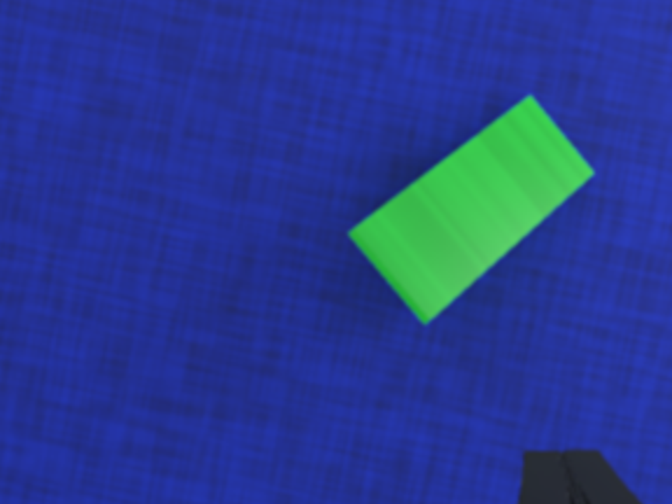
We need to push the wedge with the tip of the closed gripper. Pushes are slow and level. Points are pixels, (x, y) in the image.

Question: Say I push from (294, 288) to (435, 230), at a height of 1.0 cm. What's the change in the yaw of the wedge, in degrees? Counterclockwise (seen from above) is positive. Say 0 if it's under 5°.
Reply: 0
